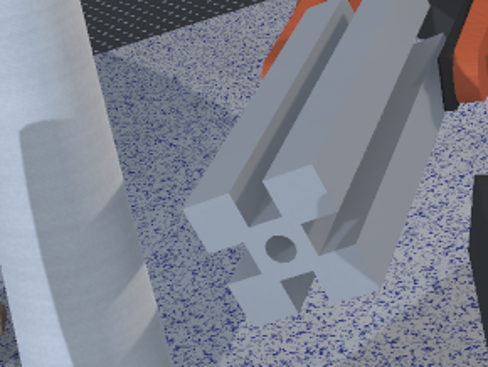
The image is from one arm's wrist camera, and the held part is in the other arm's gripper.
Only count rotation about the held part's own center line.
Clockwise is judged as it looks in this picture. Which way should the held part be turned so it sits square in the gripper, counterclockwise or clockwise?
Clockwise
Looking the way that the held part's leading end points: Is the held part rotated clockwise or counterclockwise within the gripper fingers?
Clockwise
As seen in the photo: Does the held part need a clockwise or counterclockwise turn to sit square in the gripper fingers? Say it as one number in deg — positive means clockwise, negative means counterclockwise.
17.7
